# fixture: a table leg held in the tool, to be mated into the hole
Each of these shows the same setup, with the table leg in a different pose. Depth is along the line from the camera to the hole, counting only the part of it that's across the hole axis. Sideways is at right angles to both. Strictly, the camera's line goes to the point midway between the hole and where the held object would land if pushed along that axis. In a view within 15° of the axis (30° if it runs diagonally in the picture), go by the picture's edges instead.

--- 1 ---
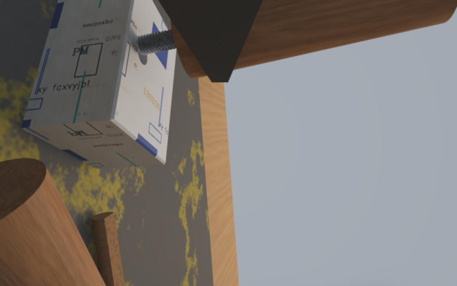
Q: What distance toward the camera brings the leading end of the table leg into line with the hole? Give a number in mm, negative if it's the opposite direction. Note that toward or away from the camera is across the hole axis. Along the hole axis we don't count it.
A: -3.2
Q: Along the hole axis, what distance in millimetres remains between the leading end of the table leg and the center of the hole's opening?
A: 1.2 mm

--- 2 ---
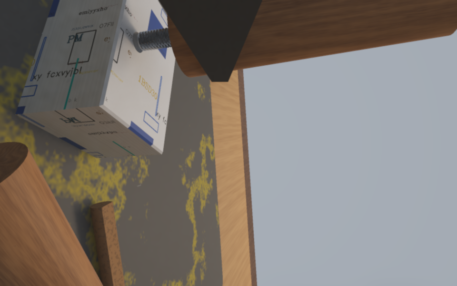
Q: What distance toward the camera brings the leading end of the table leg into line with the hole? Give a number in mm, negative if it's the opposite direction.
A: -0.1
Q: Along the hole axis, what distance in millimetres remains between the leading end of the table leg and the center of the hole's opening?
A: 1.8 mm

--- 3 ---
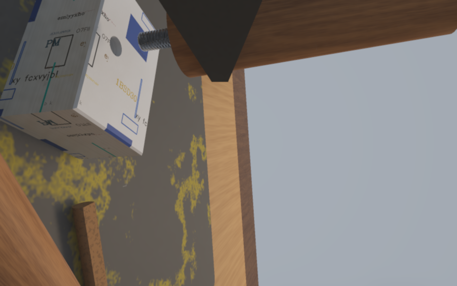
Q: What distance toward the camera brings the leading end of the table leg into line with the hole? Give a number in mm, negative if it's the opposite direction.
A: 0.0
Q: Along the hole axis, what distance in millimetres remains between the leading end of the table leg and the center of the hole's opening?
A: 12.7 mm

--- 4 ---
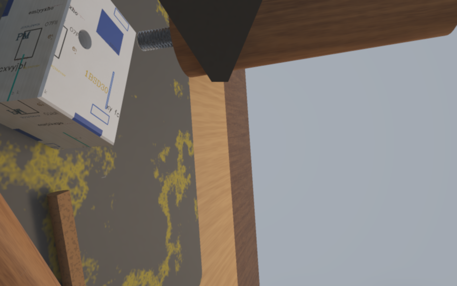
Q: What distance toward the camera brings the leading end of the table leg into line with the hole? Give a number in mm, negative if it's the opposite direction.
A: -5.0
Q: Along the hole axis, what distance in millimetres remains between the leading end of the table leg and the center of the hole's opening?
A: 29.8 mm

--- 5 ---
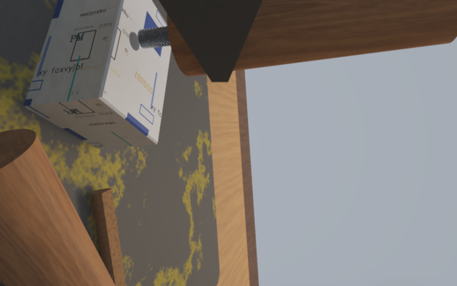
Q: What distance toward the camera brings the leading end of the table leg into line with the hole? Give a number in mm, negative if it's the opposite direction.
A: -11.7
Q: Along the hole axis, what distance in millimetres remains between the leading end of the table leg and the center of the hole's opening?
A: 10.3 mm

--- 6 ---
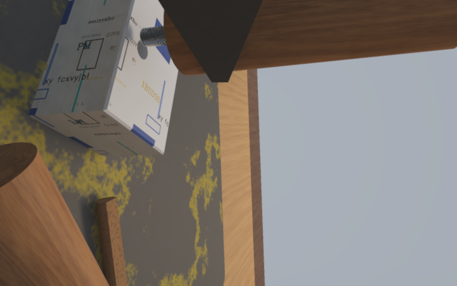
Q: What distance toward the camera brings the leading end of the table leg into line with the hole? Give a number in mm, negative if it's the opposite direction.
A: -4.1
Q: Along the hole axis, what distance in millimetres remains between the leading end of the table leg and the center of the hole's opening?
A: 4.7 mm

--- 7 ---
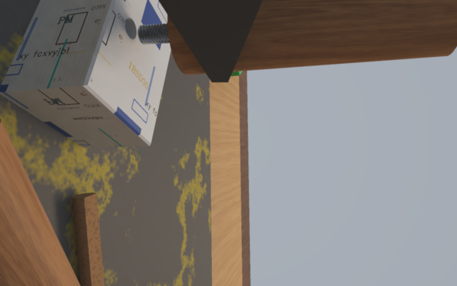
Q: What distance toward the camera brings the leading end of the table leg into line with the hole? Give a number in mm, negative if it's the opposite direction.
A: 2.4
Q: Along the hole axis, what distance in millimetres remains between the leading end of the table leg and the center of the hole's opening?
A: 3.1 mm

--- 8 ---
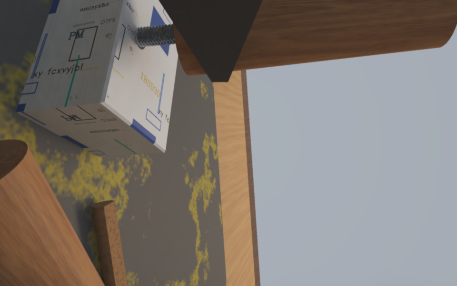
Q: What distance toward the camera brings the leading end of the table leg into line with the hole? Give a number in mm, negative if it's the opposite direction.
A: -1.8
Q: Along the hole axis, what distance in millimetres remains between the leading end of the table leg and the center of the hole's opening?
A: 0.8 mm
